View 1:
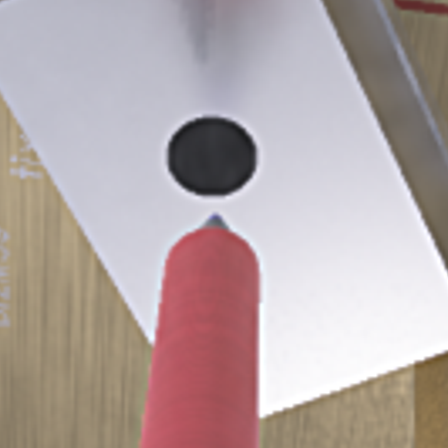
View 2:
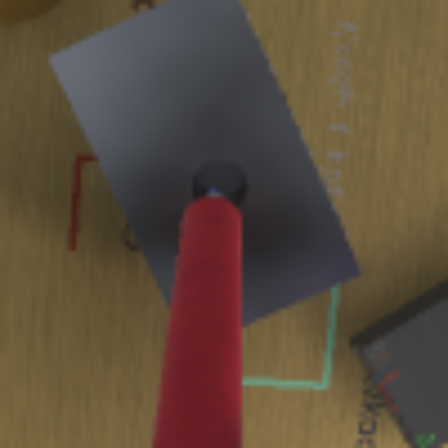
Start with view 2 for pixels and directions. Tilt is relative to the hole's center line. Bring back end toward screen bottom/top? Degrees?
Toward screen top, 12°
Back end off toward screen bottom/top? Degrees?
Toward screen bottom, 12°
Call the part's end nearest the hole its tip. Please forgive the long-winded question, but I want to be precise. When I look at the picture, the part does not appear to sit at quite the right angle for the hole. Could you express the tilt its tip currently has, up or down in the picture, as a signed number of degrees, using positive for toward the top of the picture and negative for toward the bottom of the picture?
+12°
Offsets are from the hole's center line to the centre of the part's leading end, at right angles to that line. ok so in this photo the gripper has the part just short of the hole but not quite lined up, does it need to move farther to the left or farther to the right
farther to the right
